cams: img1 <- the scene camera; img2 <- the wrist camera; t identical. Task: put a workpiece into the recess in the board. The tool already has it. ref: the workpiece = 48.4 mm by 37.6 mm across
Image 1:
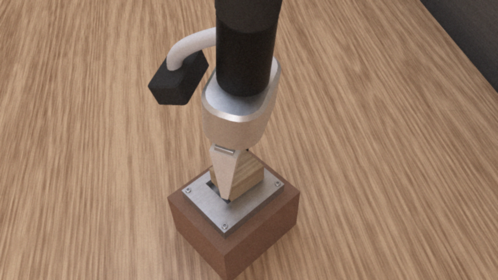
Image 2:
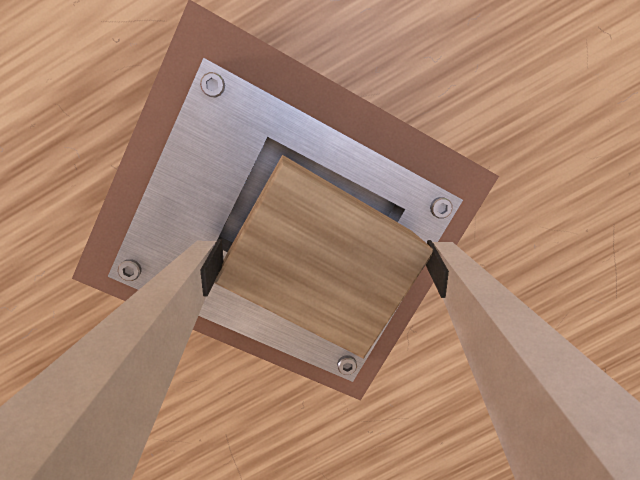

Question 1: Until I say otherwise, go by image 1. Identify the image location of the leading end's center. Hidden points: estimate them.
(237, 180)
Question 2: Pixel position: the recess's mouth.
(232, 181)
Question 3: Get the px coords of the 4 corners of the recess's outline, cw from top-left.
(205, 183), (237, 160), (259, 179), (227, 204)
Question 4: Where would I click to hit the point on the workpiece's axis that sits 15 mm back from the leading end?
(236, 172)
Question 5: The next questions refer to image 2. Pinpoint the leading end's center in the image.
(318, 243)
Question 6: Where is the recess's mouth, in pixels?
(310, 227)
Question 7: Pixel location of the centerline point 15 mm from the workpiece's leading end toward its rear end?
(322, 256)
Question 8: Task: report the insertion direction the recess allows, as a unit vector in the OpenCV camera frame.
[-0.07, -0.27, 0.96]
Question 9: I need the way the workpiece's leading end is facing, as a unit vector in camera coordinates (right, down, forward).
[-0.08, -0.25, 0.96]
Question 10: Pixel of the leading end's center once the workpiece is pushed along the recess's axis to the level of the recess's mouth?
(318, 242)
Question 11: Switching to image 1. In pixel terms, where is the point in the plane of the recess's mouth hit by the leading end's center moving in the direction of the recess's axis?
(237, 180)
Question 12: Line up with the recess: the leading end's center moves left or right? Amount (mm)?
Left, 5.9 mm
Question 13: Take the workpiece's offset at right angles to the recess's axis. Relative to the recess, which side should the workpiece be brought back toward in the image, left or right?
Left
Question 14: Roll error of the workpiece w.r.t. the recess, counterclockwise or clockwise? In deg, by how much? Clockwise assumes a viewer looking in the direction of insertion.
Clockwise, 3 deg
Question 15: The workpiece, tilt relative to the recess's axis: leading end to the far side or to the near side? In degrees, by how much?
Near side, 1 deg
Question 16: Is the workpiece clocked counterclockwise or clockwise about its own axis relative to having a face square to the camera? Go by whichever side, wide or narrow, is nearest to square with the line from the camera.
Counterclockwise
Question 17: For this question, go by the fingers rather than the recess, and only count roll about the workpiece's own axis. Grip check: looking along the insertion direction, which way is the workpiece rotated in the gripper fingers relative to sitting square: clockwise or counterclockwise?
Clockwise
